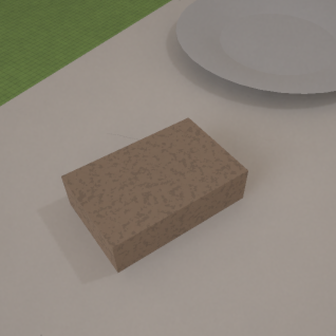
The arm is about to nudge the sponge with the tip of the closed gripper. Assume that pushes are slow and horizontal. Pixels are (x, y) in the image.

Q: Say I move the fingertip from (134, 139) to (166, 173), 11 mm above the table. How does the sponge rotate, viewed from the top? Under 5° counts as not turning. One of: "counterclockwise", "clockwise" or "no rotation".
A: clockwise
